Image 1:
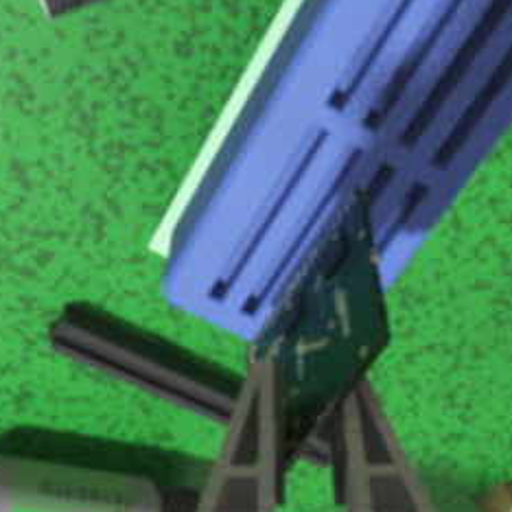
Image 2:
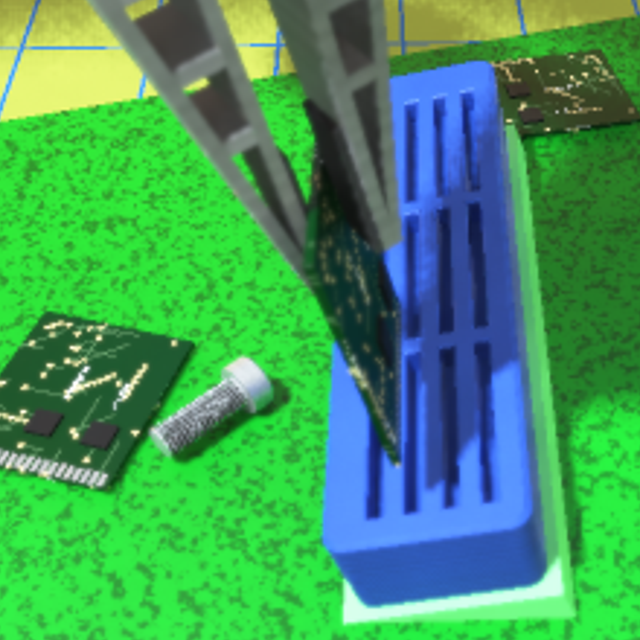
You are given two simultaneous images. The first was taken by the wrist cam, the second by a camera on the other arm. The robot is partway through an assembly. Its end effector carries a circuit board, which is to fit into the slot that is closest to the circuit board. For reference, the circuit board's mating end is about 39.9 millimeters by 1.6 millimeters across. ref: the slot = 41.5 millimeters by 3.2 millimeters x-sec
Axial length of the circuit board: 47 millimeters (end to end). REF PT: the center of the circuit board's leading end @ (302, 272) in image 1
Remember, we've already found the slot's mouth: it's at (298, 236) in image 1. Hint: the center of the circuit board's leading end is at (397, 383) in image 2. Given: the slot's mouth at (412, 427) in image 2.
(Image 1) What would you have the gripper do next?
It's lined up and straight, so slide it straight in.
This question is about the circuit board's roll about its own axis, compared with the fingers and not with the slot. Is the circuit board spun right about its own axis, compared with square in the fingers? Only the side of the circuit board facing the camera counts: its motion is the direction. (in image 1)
Yes
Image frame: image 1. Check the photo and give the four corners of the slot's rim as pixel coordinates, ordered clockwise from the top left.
(349, 143), (363, 152), (253, 318), (240, 311)
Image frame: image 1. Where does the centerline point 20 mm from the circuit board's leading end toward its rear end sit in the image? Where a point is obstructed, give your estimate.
(306, 332)
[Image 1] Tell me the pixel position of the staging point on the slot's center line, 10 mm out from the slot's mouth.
(300, 261)
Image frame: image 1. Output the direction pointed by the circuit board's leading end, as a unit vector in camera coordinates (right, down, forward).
[0.00, -0.63, 0.78]
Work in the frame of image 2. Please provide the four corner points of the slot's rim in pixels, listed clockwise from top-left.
(404, 352), (419, 350), (420, 510), (404, 513)
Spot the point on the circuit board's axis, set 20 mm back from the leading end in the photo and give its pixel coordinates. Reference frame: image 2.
(367, 307)
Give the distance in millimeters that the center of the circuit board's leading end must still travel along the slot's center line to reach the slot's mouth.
13 mm
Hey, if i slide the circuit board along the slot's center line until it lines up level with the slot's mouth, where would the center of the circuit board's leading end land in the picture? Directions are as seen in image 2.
(414, 427)
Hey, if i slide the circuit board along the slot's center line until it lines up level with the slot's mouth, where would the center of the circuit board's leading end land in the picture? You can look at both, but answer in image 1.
(300, 238)
